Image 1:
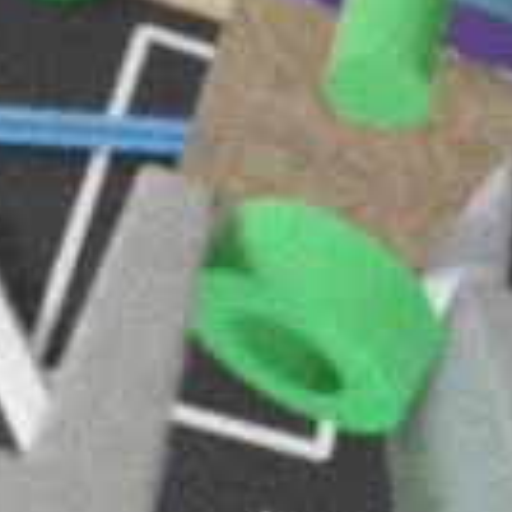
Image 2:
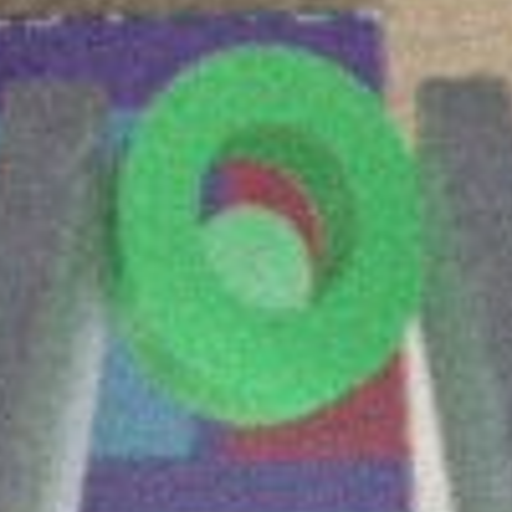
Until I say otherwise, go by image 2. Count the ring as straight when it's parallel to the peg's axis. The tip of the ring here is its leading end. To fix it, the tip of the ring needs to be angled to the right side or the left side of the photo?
It needs to be angled to the right side.
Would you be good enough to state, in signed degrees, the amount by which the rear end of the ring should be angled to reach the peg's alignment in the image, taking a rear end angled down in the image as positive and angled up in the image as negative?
+6°
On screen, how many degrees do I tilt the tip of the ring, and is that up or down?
6°, up
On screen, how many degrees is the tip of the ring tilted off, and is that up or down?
6°, down
